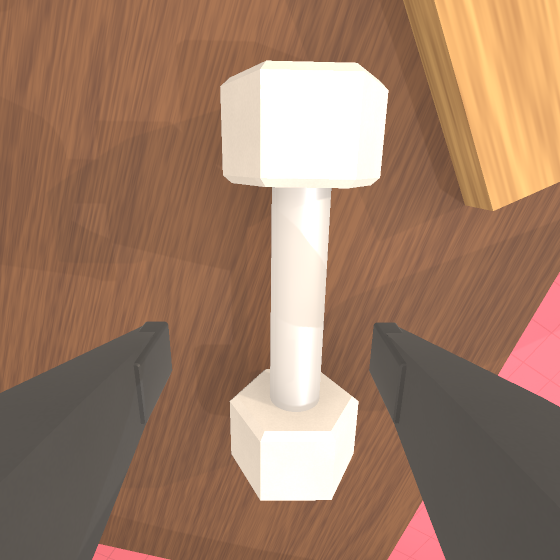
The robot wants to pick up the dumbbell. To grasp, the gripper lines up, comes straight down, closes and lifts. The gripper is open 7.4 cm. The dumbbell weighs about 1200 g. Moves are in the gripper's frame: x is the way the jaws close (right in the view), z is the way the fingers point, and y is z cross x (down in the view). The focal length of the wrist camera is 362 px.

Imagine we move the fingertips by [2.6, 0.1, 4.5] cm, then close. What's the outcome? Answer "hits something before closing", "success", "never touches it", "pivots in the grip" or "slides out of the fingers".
success

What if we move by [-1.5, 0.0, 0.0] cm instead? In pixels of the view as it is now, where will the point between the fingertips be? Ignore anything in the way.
[230, 347]

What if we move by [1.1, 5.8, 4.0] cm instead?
[292, 409]

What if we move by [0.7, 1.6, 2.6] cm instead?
[287, 351]
